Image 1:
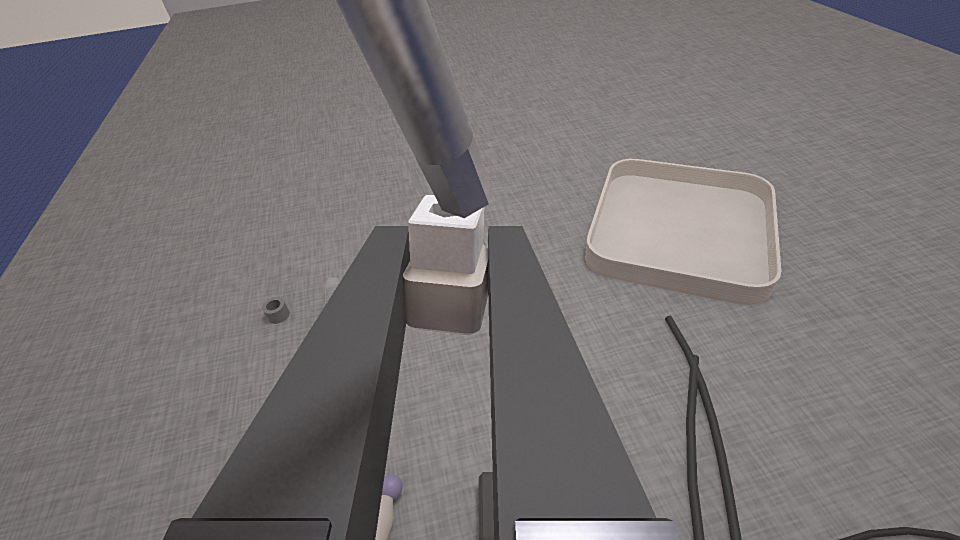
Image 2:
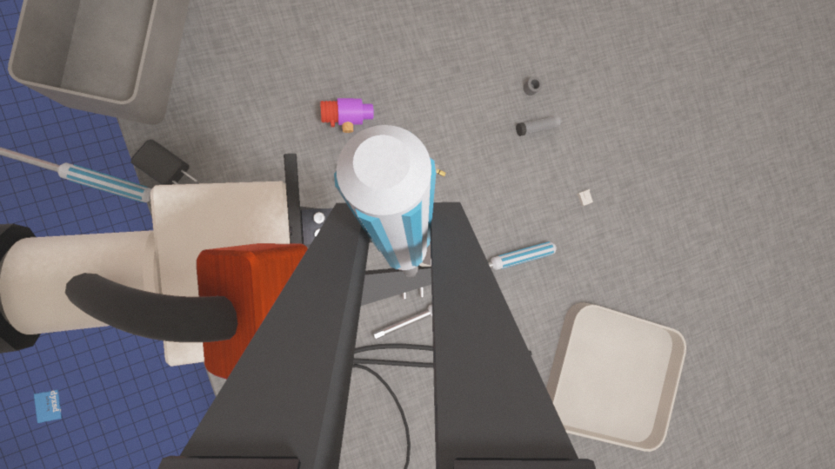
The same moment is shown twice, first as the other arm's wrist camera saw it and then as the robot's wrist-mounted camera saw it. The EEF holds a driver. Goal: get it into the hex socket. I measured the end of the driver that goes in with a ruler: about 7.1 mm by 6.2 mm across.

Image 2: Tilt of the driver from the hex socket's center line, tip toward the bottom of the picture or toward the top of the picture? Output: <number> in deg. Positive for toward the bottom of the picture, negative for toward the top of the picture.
7
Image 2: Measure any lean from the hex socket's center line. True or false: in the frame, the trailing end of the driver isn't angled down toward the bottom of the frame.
True
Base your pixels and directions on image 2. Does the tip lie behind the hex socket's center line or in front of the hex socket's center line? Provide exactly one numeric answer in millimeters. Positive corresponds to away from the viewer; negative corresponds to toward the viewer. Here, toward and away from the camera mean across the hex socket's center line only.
-22.0
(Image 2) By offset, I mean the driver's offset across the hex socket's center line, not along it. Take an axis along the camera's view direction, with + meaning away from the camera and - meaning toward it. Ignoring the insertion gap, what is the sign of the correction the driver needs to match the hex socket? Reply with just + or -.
+
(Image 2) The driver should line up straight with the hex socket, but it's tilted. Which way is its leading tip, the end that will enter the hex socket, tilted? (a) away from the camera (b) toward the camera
a
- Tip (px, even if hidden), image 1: (467, 198)
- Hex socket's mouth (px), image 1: (448, 209)
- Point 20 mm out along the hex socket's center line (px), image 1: (447, 97)
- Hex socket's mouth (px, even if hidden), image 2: (442, 254)
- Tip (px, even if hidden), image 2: (410, 270)
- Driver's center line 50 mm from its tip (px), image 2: (406, 255)
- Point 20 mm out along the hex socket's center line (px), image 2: (463, 259)
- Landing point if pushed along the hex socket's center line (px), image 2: (400, 267)
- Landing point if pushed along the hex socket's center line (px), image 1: (465, 278)
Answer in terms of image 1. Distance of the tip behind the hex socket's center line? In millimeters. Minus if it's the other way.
-24.7
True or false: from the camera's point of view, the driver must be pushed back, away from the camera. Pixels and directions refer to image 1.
True
